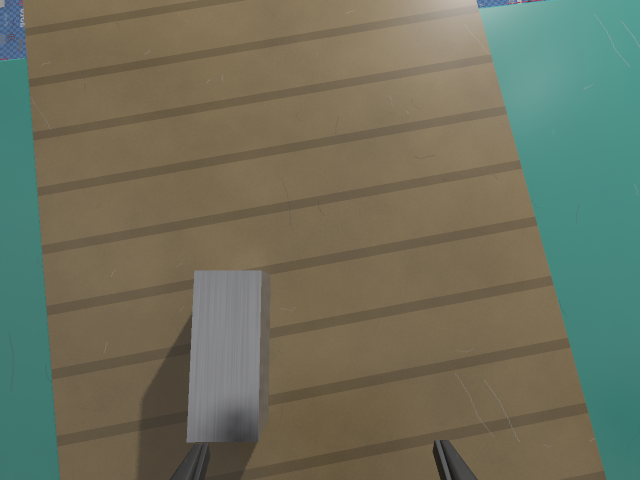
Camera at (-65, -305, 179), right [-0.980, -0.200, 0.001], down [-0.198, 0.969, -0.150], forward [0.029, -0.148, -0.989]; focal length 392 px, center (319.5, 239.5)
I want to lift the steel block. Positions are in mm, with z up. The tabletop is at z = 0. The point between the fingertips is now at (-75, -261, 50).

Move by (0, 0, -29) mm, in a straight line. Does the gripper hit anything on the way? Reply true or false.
true

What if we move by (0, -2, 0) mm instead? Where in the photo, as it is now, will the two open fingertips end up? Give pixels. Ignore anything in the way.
(211, 442) and (433, 439)

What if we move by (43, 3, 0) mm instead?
(72, 430) and (294, 426)
